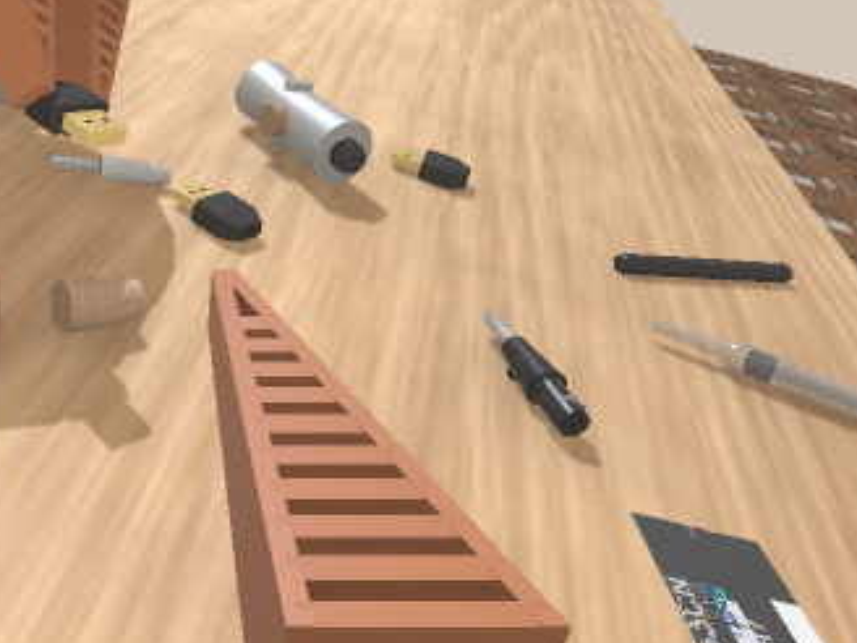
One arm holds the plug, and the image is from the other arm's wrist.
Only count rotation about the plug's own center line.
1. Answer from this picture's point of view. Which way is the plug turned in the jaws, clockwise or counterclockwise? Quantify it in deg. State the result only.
counterclockwise, 28 degrees
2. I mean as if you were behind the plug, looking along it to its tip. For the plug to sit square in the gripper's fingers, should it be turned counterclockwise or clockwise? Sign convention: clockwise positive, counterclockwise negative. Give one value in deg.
-28
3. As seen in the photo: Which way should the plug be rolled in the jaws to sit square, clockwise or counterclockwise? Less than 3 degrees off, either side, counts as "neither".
clockwise
